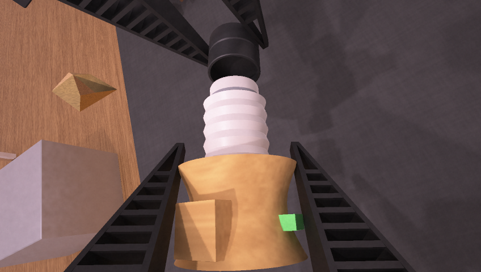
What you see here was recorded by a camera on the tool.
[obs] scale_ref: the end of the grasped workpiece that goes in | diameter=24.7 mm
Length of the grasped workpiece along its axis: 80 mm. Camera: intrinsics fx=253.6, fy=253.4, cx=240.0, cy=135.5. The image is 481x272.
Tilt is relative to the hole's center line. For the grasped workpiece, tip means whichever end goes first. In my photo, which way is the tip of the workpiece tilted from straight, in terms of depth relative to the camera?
Toward the camera
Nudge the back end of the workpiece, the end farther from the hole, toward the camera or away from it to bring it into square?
Toward the camera
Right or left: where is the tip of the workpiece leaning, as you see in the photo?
left
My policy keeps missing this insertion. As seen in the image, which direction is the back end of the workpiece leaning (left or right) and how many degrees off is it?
Right, 2 degrees
